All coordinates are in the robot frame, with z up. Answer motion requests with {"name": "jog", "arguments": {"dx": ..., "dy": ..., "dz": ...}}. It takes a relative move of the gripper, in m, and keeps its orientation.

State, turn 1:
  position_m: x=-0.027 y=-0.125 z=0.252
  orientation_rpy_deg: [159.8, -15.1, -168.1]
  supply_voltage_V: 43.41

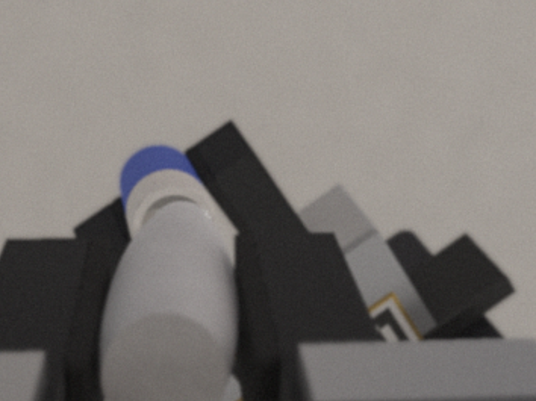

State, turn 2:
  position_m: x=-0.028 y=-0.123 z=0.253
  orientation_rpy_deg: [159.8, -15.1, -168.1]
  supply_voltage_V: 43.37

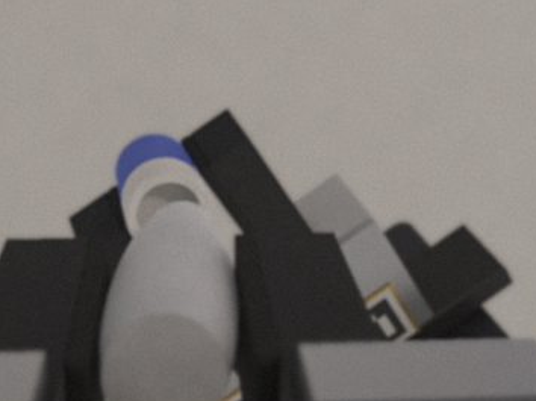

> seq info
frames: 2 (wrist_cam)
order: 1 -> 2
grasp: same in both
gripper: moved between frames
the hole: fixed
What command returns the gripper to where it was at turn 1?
{"name": "jog", "arguments": {"dx": 0.001, "dy": -0.002, "dz": -0.001}}
